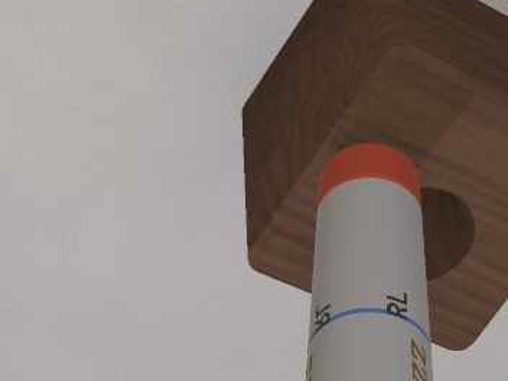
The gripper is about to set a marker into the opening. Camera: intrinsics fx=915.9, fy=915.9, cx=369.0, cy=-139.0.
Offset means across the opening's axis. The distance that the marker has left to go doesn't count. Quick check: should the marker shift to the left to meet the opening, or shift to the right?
It should shift to the right.

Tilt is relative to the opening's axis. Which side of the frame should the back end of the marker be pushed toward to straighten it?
Right

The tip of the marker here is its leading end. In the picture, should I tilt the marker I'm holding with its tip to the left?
Yes

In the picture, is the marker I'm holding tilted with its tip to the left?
No

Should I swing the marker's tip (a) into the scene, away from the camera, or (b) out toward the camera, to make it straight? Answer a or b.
a

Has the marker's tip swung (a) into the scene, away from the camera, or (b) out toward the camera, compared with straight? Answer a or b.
b

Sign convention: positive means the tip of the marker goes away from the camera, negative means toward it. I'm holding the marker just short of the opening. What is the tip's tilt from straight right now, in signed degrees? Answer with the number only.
-4.0

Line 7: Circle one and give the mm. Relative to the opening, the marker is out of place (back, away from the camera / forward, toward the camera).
Forward, toward the camera, 20.0 mm
